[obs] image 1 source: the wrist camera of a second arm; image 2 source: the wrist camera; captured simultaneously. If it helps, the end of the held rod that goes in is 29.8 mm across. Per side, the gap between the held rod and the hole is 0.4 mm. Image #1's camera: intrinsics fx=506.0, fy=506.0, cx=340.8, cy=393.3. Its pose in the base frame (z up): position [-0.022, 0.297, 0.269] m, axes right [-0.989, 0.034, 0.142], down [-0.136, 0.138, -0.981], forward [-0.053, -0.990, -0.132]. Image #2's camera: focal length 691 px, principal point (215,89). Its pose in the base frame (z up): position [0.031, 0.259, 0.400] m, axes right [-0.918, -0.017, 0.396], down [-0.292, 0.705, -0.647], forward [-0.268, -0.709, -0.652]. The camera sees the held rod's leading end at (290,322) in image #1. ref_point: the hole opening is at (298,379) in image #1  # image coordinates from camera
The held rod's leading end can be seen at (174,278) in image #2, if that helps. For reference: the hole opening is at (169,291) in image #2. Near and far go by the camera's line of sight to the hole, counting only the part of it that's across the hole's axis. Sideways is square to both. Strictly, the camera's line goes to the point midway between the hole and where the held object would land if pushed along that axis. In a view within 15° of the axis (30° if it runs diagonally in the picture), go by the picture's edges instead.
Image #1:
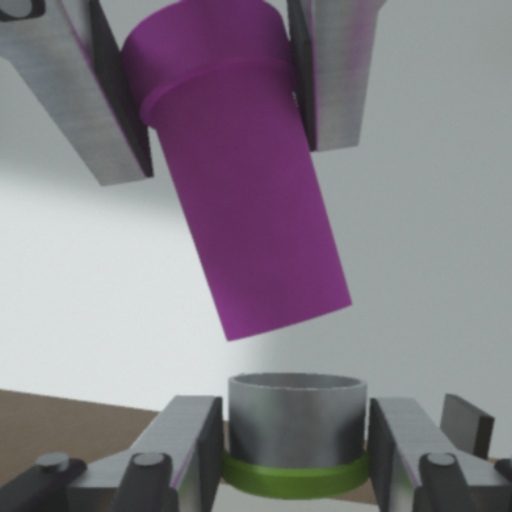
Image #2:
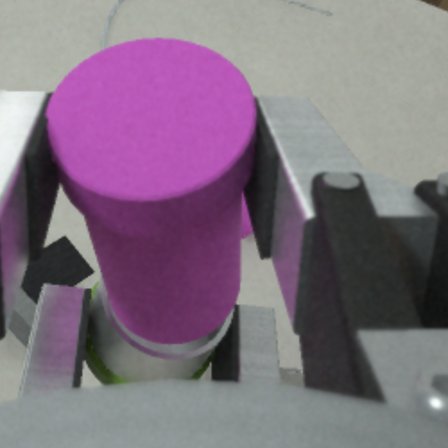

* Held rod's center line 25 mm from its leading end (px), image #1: (256,212)
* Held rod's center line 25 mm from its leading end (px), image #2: (166,220)
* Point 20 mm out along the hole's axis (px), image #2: (191,249)
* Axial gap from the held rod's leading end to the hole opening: 13.6 mm
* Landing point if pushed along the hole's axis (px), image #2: (159,305)
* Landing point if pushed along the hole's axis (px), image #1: (288,381)
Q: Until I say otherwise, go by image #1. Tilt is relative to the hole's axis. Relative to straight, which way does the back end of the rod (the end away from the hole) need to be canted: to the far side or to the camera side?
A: Far side
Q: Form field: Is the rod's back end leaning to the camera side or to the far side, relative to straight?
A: The back end leans 2° to the camera side.
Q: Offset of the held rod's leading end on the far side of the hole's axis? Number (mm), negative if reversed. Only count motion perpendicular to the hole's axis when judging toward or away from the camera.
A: -4.0
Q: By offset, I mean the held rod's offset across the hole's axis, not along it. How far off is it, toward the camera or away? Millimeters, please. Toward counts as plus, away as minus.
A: +4.0 mm
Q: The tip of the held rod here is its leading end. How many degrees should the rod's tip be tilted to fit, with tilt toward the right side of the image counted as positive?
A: -19°
